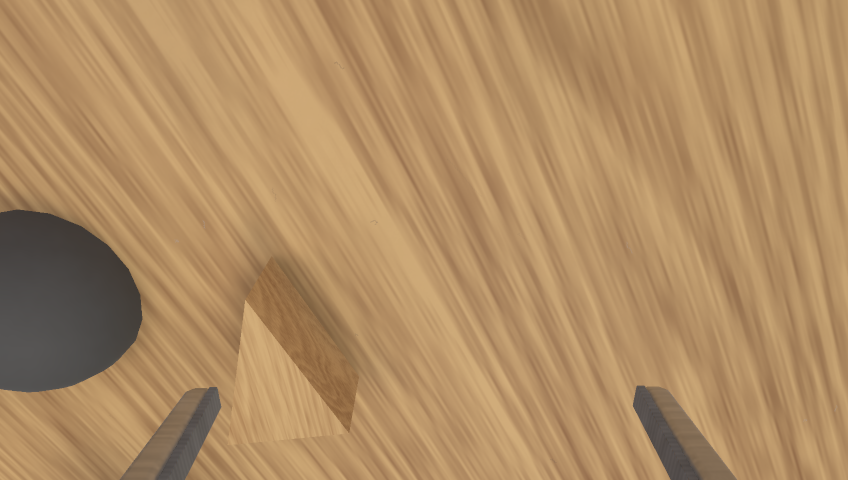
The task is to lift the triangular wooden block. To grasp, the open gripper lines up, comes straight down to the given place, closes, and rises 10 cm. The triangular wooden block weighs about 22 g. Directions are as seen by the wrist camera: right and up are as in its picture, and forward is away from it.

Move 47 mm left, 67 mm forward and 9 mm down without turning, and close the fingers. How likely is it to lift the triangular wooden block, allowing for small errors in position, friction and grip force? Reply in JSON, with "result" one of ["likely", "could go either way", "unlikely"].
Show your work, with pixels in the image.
Open fingertips: (159, 366) and (427, 365)
Their height above the table: 15 mm
Way in: clear.
The fingers overlap it by 15 mm from their tips.
Width at the pads: 30 mm
Once gripped, the pads press on it about 20° from head-on.
Weight: about 22 g
Center of mass: (285, 368), 1 mm horizontally from the middle of where it's gripped
The pads can hold that.
Answer: {"result": "likely"}

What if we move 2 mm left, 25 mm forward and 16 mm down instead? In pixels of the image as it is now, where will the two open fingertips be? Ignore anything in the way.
(245, 429) and (590, 428)

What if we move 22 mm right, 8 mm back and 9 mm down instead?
(306, 448) and (747, 446)

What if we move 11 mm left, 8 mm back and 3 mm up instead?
(156, 394) and (598, 393)

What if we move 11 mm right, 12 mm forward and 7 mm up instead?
(280, 353) and (656, 351)
